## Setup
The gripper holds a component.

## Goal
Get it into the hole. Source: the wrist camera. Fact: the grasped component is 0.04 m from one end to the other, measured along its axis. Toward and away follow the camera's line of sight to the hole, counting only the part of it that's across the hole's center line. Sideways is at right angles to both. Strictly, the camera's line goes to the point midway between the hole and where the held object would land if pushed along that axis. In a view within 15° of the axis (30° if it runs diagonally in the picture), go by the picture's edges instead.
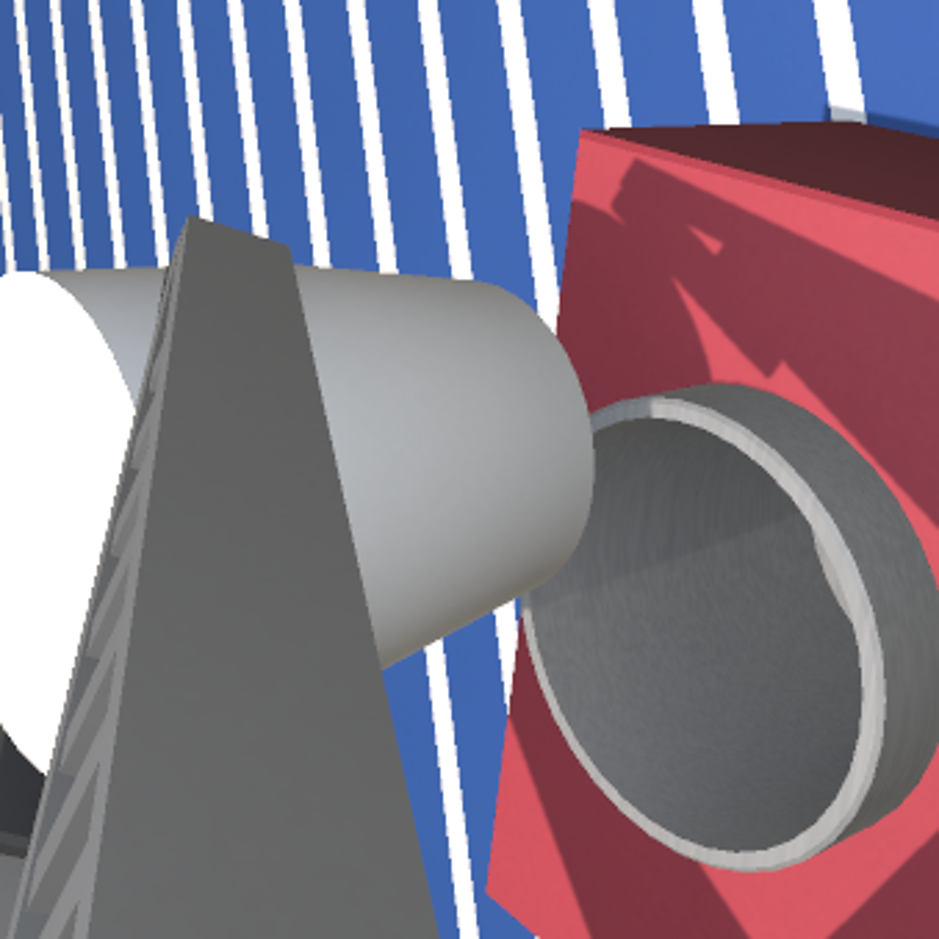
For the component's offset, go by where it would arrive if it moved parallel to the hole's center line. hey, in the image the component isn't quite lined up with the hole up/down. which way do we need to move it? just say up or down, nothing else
down
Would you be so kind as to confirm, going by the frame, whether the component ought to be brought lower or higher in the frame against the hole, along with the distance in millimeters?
Lower, 18.5 mm
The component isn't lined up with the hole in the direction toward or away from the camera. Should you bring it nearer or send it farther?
Nearer
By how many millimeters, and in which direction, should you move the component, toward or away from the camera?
10.0 mm toward the camera
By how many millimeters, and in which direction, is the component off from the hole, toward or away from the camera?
10.0 mm away from the camera
